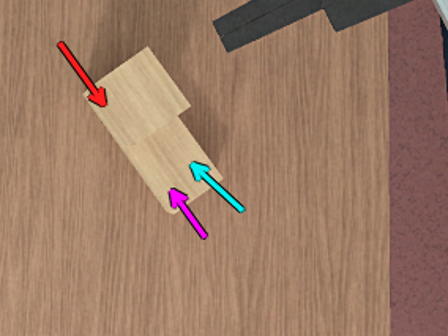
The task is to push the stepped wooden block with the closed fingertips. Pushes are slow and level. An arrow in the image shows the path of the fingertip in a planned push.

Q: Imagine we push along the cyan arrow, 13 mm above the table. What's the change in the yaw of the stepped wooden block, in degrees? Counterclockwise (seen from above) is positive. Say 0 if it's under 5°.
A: 0
